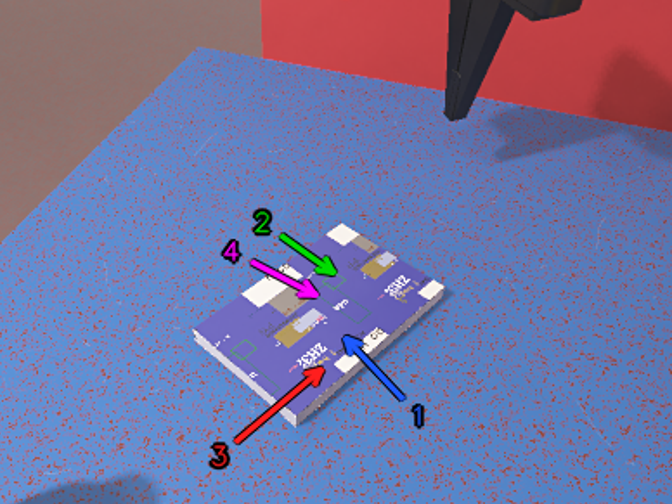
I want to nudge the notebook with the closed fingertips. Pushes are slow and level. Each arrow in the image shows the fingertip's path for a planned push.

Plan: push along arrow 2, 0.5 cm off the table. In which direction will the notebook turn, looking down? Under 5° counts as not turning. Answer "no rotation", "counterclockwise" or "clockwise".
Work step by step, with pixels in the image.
The push goes from [282, 236] to [333, 272].
In the image, it goes mostly right.
The center of mass is at [321, 313].
The push's line passes above the center of mass.
Pushing right, above the center of mass, turns it clockwise.
Answer: clockwise
